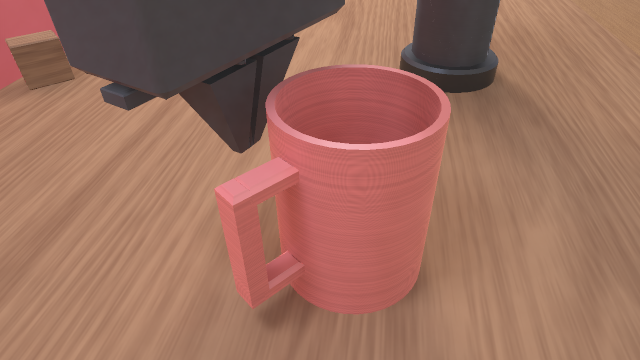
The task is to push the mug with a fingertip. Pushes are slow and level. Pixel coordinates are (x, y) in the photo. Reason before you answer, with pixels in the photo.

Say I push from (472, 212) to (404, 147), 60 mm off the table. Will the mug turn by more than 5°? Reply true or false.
Center of mass: (343, 204)
Looking along the push, its line passes 33 mm right of the center of mass.
Pushing on the right turns it counterclockwise.
Answer: true
